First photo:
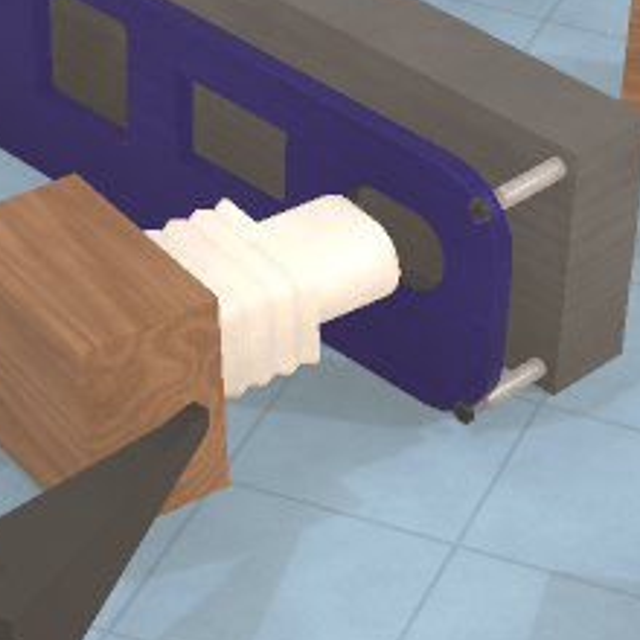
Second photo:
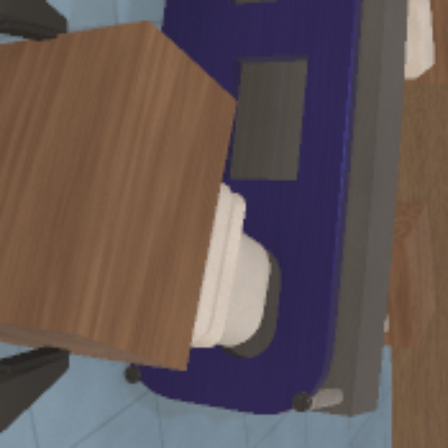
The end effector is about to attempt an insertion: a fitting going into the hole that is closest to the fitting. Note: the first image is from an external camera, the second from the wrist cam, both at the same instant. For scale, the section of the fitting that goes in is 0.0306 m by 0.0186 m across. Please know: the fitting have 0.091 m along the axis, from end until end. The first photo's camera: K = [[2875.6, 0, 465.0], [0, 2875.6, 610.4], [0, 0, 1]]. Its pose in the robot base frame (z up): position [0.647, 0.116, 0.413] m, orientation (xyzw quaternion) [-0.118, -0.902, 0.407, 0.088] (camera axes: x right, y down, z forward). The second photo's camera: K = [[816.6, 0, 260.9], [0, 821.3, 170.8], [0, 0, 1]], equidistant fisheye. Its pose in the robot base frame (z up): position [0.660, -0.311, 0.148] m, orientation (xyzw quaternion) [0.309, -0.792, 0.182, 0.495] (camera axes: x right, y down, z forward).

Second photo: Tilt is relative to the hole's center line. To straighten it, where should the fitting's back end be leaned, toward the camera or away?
It should be leaned toward the camera.

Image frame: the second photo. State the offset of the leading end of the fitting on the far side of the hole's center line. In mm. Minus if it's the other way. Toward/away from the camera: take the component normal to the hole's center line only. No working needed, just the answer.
-1.5

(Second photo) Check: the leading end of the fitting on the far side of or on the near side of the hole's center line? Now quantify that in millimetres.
near side, 1.5 mm

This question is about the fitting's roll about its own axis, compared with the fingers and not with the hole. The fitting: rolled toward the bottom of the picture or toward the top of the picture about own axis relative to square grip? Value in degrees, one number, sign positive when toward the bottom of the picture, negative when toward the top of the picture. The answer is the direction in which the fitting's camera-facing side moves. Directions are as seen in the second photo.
-1

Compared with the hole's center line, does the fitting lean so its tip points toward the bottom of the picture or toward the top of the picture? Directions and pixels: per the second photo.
down

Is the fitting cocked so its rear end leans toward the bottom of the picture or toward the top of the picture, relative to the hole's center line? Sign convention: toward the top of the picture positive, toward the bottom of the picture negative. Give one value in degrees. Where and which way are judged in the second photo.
11

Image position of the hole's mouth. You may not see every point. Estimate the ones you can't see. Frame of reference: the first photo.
(392, 238)

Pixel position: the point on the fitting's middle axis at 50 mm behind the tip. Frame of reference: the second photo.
(133, 237)

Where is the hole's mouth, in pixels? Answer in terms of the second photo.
(245, 300)

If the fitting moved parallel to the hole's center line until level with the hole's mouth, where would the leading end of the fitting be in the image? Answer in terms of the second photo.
(250, 294)

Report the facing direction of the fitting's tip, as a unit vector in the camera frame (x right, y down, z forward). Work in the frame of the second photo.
[0.45, 0.37, 0.81]

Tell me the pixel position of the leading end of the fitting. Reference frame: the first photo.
(362, 242)

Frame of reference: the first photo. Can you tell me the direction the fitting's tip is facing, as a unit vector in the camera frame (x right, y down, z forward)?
[0.80, -0.39, 0.45]

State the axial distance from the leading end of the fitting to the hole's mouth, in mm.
8.0 mm

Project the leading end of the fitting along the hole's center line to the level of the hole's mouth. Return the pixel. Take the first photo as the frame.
(386, 229)

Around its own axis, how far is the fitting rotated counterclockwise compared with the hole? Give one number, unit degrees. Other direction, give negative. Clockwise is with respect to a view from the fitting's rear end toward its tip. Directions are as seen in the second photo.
1

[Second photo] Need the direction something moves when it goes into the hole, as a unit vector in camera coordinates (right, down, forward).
[0.43, 0.19, 0.88]

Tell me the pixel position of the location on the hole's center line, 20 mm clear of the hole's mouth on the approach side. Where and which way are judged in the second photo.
(211, 297)

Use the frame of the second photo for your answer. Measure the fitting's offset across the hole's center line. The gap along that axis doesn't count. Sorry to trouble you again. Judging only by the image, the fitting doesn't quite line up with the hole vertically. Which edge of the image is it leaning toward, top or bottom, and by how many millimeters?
Top, 2.0 mm

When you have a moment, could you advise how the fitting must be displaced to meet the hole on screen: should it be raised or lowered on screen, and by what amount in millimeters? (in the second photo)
Lowered, 2.0 mm

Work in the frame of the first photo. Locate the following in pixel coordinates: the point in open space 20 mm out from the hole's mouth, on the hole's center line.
(332, 271)

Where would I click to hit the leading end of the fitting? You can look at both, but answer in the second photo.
(237, 292)

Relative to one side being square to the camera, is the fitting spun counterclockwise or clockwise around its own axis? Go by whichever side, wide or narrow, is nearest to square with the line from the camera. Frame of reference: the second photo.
counterclockwise

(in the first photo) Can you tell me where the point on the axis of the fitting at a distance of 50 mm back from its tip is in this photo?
(179, 318)
